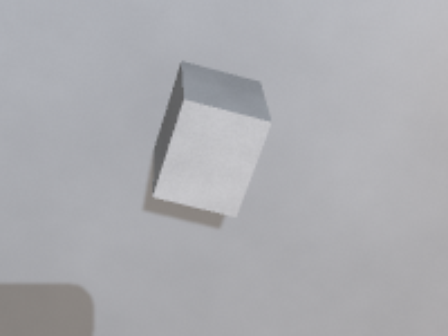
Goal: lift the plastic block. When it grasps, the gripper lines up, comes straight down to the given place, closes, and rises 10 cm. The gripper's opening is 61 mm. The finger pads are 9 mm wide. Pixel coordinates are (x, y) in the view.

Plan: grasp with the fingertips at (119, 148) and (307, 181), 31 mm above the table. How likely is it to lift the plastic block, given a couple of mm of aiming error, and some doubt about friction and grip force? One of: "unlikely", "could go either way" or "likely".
could go either way
